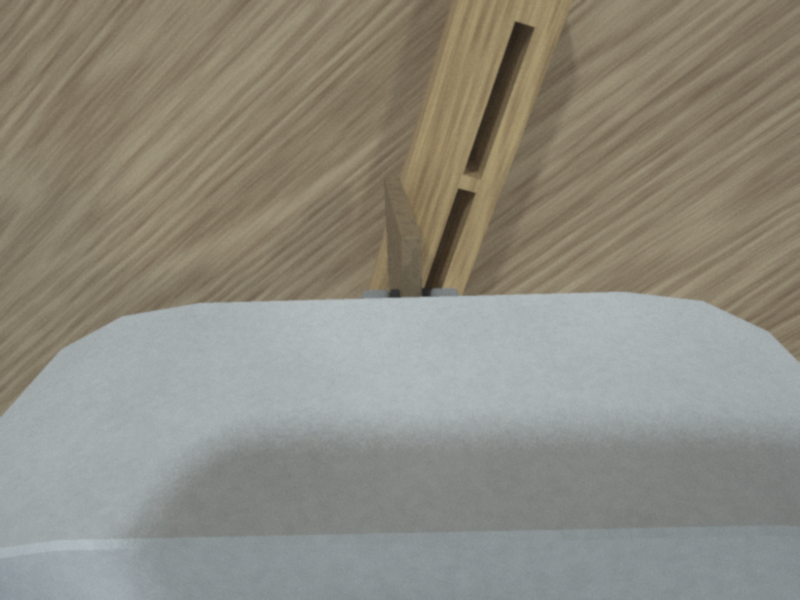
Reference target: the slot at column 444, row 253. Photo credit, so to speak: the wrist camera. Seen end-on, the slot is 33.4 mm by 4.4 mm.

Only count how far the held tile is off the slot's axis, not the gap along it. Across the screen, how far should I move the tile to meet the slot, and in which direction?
12.0 mm to the right
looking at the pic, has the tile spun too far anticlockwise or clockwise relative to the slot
anticlockwise
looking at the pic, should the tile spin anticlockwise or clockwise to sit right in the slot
clockwise
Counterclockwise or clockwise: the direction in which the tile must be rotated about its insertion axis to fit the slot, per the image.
clockwise
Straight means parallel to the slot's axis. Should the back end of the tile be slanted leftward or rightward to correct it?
It should be slanted leftward.
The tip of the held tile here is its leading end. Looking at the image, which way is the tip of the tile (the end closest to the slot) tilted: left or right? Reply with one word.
left
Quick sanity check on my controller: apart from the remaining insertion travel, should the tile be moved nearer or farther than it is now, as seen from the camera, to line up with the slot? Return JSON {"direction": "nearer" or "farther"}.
{"direction": "farther"}
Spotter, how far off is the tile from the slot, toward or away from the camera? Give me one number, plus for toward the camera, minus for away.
+4.9 mm
